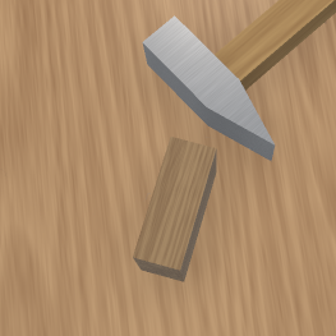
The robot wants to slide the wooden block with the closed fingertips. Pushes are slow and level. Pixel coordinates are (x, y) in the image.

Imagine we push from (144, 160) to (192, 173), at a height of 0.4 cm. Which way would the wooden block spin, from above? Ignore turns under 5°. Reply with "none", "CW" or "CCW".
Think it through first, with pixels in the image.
In the image, it goes mostly right.
The center of mass is at (177, 211). Projected to the push's height, it's at (179, 218).
The push's line passes above the center of mass.
Pushing right, above the center of mass, turns it clockwise.
Answer: CW
